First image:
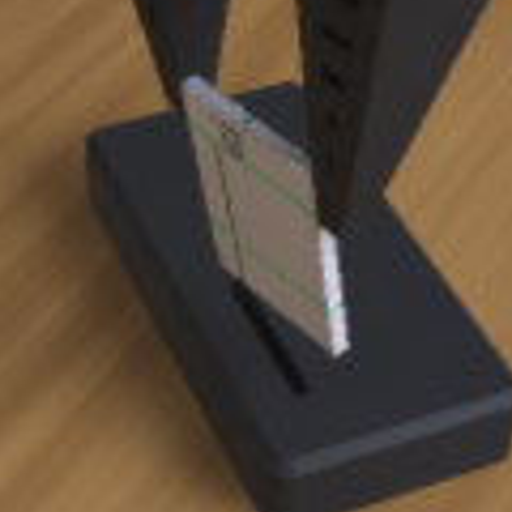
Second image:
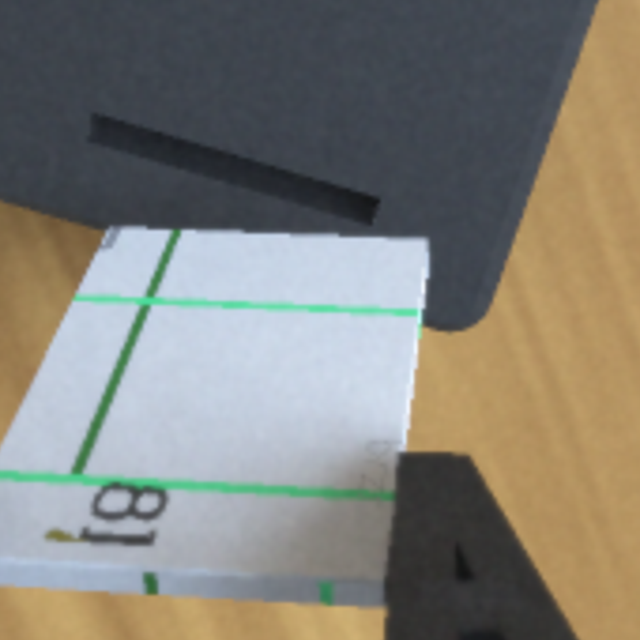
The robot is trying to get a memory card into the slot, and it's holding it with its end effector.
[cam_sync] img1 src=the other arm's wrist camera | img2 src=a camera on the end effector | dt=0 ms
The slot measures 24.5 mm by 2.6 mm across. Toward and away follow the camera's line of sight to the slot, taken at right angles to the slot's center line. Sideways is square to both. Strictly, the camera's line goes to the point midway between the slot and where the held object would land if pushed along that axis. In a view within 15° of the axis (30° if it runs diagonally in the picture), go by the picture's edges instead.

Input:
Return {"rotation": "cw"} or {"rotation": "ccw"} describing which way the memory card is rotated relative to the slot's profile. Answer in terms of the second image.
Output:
{"rotation": "ccw"}

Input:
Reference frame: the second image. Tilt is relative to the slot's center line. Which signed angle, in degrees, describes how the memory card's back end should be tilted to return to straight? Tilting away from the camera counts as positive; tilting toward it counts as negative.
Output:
-10°

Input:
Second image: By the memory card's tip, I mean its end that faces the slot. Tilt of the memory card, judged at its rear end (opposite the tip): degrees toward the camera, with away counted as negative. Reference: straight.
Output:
-10°

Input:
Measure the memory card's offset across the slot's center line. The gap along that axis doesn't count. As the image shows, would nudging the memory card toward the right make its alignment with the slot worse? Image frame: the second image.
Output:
Yes
